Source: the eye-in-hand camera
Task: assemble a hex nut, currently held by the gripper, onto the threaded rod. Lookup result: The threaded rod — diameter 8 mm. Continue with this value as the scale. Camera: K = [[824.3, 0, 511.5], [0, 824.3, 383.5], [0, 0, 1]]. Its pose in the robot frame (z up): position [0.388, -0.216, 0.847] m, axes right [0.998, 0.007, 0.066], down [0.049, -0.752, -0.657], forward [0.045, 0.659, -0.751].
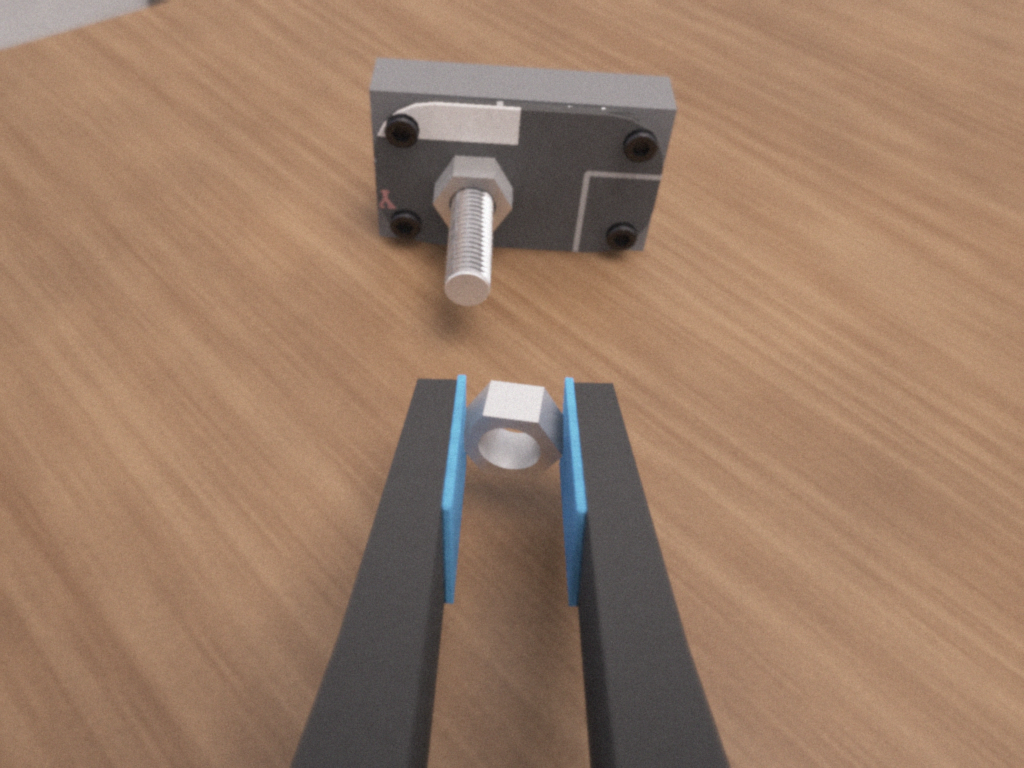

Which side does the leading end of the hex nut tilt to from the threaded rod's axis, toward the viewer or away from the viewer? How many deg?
2° away
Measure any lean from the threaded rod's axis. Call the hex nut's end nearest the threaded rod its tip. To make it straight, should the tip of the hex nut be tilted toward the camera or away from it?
The tip should be tilted 2° toward the camera.
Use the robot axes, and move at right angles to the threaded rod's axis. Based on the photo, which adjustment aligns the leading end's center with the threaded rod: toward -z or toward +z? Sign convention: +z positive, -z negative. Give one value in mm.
-2
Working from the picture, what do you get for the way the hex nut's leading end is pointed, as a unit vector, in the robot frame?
[0.15, 0.99, -0.04]
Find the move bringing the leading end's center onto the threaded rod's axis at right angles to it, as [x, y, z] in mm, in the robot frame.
[-8.3, 0.0, -2.1]
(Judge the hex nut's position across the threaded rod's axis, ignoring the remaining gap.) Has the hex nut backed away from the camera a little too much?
No
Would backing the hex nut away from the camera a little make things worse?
No
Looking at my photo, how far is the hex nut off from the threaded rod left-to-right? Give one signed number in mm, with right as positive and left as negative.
+8 mm
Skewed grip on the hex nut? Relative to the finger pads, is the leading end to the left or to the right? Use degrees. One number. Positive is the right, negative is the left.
8
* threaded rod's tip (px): [467, 290]
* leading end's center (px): [516, 413]
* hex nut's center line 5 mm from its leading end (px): [511, 439]
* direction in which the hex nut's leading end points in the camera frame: [0.15, -0.71, 0.68]
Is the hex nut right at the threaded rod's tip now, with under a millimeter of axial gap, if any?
no
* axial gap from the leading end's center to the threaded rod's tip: 28 mm
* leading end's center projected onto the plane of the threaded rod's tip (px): [517, 283]
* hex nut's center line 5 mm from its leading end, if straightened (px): [516, 440]
